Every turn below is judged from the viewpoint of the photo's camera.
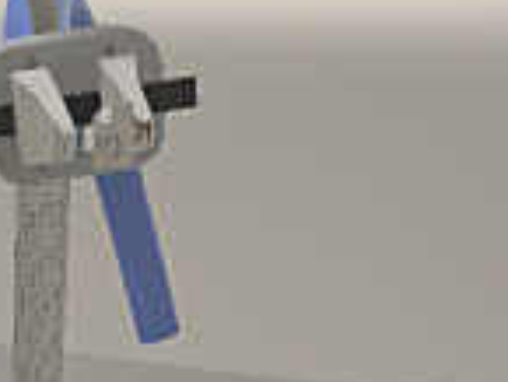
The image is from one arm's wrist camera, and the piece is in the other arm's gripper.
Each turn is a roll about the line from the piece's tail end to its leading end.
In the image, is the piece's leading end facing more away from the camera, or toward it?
toward

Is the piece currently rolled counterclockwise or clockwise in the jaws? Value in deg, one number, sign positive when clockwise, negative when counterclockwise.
6

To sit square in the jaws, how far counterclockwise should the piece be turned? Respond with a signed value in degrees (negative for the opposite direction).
6
